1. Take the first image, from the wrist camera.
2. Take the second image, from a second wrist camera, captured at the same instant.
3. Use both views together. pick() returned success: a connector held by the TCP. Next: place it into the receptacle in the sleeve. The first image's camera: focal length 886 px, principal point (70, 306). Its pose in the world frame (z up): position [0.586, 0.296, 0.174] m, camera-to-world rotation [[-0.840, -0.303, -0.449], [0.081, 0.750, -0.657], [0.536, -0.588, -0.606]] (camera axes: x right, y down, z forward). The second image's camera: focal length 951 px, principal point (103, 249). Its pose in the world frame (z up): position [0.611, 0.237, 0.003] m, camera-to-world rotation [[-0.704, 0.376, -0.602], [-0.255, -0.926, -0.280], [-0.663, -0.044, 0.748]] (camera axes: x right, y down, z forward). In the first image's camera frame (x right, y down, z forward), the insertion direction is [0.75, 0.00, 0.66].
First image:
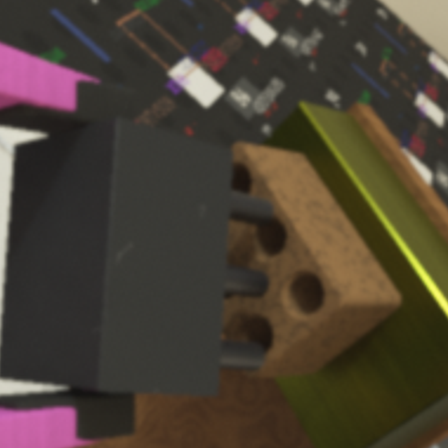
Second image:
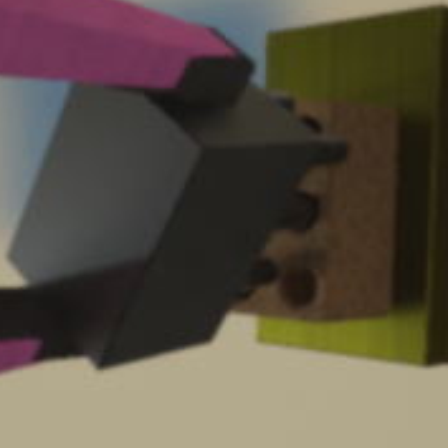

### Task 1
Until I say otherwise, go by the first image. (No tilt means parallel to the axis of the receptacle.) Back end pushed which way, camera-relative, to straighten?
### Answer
Toward the camera.
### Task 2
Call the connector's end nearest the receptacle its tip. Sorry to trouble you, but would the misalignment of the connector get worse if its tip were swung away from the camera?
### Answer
No
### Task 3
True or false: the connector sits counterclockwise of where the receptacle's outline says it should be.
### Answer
False.
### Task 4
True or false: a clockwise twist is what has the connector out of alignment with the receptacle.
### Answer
True
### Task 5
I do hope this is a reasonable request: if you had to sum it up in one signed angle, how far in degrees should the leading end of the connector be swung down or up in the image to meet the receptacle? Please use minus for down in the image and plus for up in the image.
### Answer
+5°
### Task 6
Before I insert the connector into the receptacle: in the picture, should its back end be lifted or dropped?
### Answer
Dropped
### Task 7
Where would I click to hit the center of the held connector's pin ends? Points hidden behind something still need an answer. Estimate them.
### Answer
(230, 285)
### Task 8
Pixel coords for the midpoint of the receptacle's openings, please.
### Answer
(243, 259)
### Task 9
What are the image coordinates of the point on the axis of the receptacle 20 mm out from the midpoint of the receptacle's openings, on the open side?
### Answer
(165, 255)
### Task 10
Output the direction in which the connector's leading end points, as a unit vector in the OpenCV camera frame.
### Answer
[0.78, 0.09, 0.62]
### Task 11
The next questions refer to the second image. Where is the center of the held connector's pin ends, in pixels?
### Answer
(274, 190)
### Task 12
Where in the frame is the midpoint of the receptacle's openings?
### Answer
(270, 210)
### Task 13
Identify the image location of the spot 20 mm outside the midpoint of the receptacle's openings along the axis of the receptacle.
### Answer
(186, 207)
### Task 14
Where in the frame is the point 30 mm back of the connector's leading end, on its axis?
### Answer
(137, 204)
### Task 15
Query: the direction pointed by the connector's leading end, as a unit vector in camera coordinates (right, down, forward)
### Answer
[0.75, -0.11, 0.65]
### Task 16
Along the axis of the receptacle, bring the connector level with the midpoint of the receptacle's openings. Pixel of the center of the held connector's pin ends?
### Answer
(285, 190)
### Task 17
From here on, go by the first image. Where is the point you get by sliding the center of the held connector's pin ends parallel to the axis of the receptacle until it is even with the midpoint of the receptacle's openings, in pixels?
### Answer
(241, 285)
